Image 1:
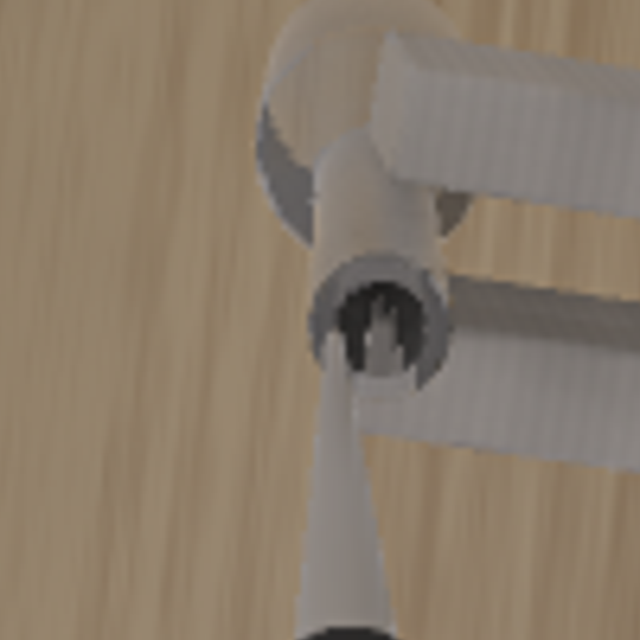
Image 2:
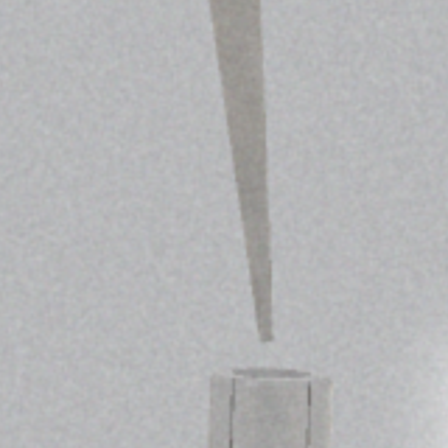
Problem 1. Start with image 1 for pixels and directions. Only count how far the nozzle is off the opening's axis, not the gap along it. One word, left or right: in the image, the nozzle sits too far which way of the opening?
left
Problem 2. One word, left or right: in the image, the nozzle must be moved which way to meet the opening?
right
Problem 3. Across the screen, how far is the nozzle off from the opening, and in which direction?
3 mm to the left
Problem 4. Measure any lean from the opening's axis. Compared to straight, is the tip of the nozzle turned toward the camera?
Yes
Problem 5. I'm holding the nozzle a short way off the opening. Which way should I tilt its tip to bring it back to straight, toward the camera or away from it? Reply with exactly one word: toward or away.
away
